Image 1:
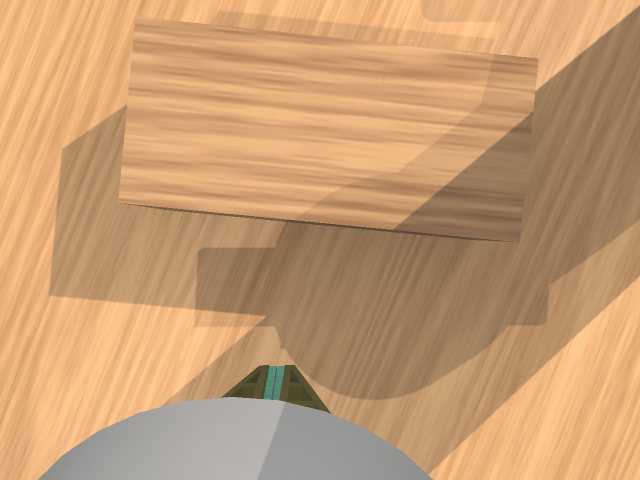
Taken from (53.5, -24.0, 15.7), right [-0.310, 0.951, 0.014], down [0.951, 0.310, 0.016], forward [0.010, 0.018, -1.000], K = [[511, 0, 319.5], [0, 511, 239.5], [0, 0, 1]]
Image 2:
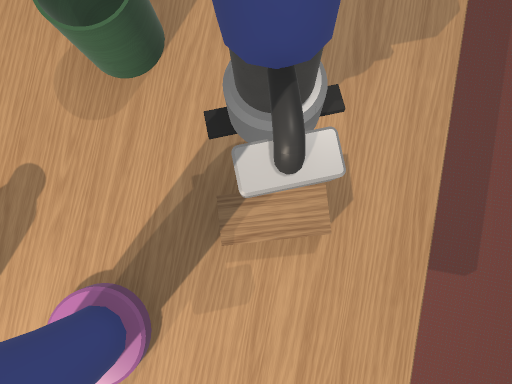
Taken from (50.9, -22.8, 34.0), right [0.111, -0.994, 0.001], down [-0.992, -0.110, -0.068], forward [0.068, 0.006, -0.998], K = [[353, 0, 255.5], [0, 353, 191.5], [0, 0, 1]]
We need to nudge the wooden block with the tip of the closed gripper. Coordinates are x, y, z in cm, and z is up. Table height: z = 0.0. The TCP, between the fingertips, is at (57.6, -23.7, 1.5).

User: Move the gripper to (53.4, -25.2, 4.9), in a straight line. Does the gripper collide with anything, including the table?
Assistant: No.
